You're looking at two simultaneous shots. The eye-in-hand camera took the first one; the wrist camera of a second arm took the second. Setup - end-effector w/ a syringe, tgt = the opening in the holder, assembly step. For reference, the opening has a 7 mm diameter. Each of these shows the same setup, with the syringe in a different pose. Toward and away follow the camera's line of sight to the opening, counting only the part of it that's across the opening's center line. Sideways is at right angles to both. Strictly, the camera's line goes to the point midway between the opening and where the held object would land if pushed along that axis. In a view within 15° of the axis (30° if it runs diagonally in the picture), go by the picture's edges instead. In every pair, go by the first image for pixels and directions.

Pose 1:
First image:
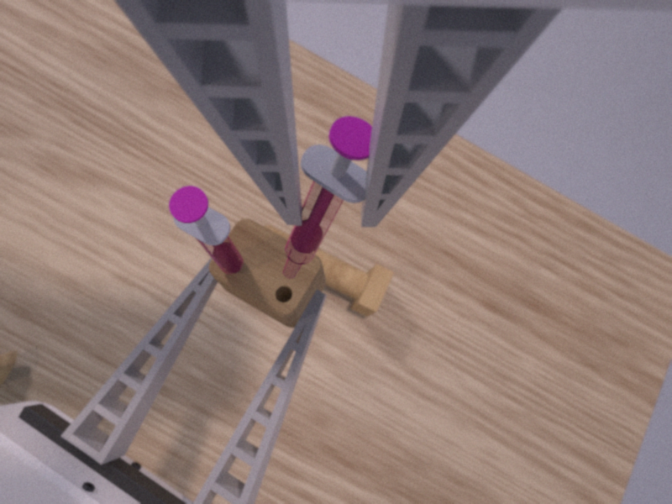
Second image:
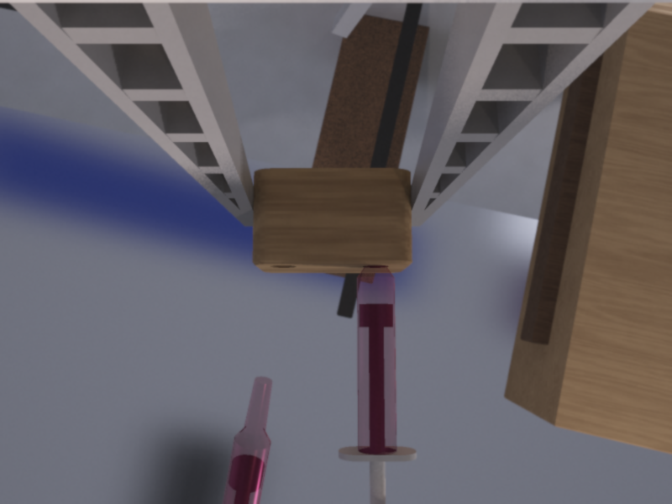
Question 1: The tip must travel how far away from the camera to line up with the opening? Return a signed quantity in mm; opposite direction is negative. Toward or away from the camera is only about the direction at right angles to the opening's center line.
+2.6
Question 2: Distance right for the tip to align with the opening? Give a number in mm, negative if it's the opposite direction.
-5.3

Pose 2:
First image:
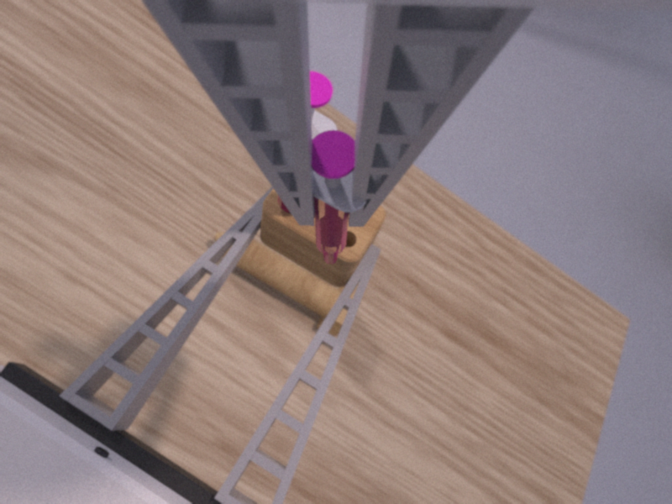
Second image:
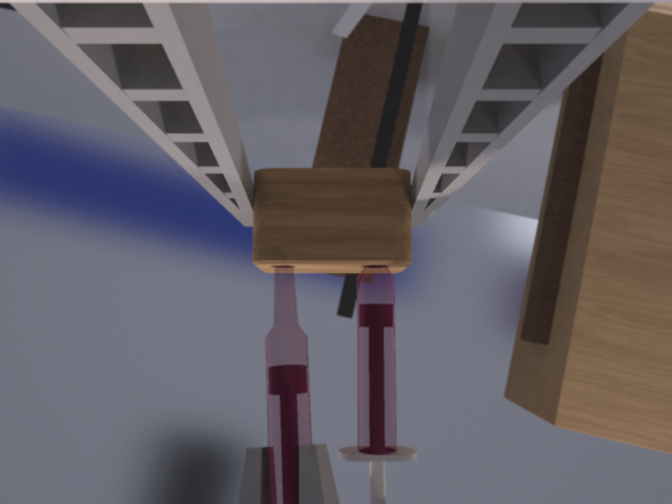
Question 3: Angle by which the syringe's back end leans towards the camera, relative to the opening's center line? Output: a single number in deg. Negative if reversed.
+10
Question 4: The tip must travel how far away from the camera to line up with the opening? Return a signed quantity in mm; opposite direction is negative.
+10.4
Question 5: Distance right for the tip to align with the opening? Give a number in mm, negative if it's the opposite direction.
+3.3

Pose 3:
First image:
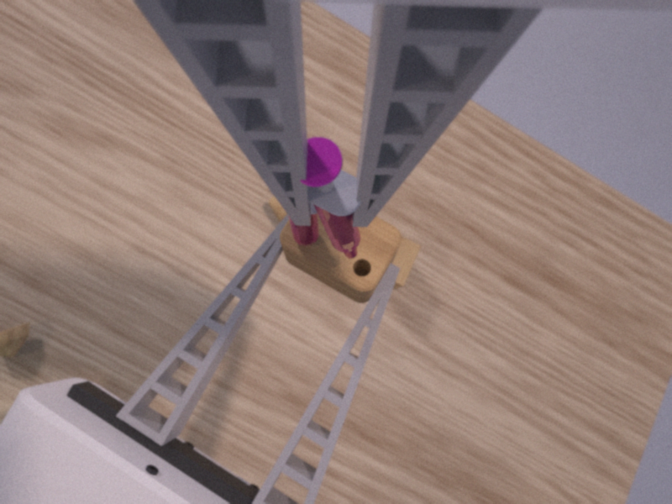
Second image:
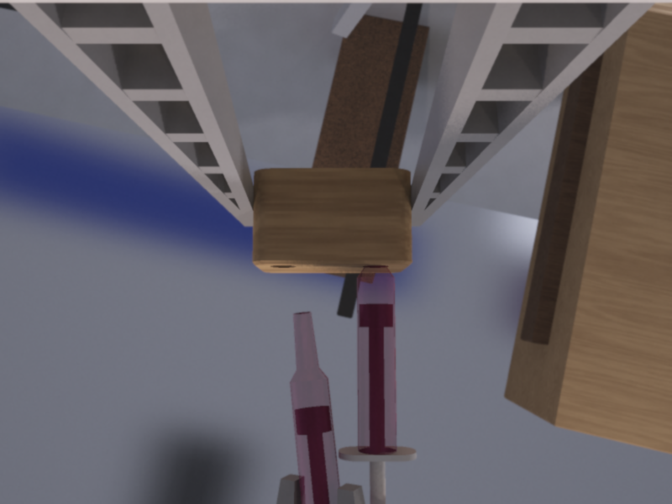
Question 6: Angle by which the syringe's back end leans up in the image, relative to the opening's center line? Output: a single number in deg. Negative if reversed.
0
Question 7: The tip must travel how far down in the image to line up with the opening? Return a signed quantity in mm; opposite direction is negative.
+2.6
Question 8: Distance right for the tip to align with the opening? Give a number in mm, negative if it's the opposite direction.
+4.4

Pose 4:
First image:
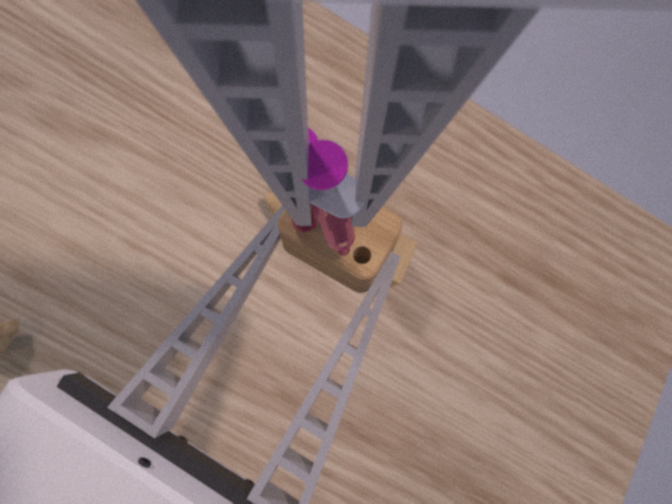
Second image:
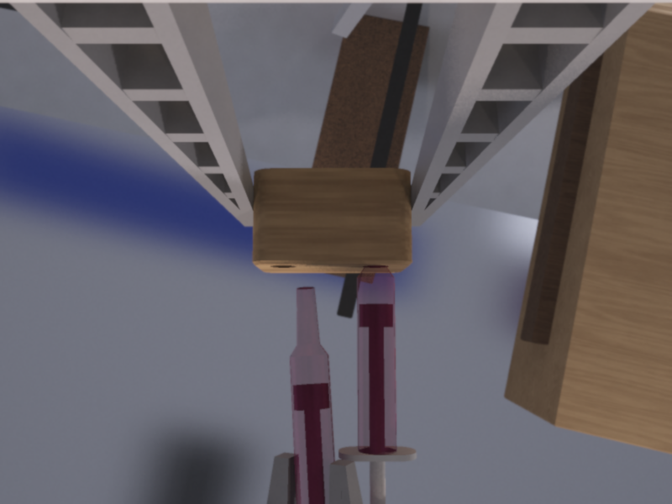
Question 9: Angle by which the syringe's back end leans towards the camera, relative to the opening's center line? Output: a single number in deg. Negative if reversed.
+3
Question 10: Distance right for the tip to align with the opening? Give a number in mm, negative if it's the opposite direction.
+6.9

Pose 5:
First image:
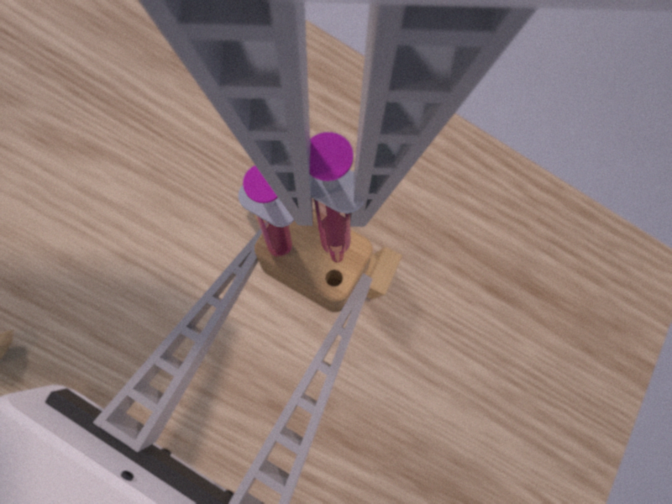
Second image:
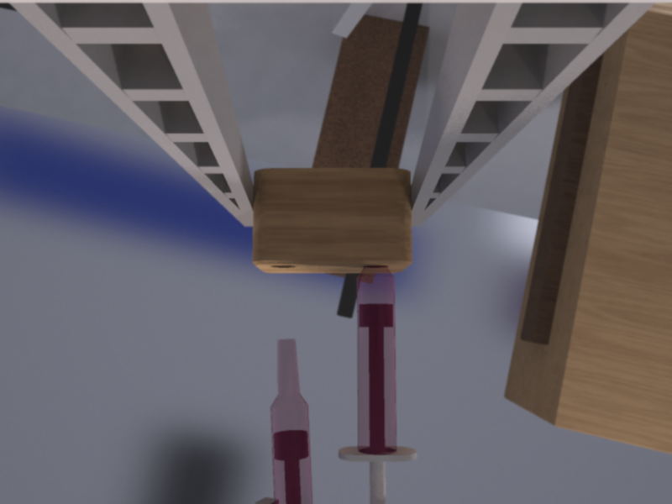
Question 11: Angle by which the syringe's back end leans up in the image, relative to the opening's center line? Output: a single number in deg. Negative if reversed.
+1
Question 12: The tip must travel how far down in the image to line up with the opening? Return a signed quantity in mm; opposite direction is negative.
+3.2
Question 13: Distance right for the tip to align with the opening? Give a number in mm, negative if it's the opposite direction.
-0.9
